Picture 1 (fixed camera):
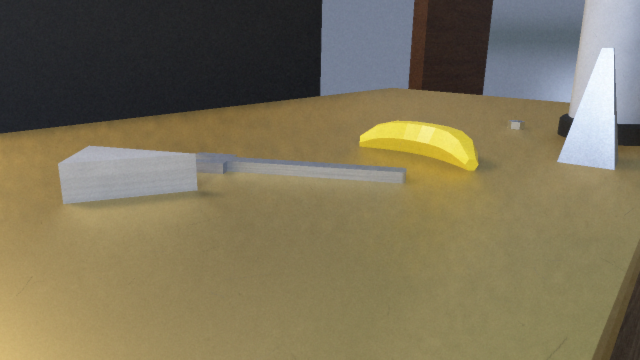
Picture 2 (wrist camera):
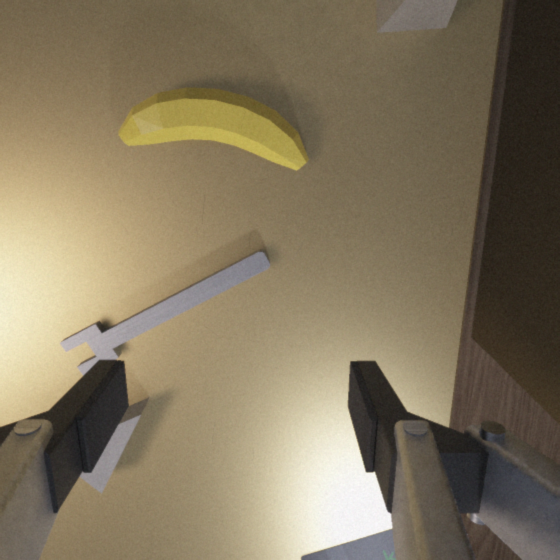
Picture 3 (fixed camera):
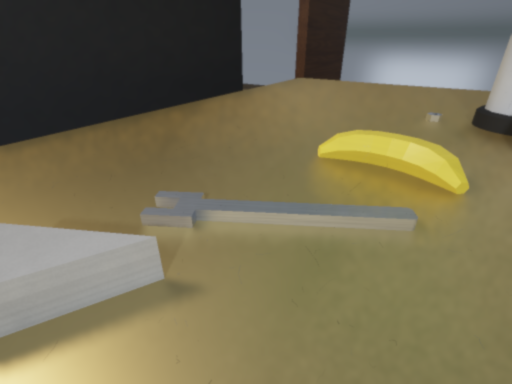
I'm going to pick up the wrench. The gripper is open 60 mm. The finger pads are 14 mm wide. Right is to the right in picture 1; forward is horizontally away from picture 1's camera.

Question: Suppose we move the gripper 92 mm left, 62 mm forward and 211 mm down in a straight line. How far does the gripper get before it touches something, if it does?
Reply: About 218 mm
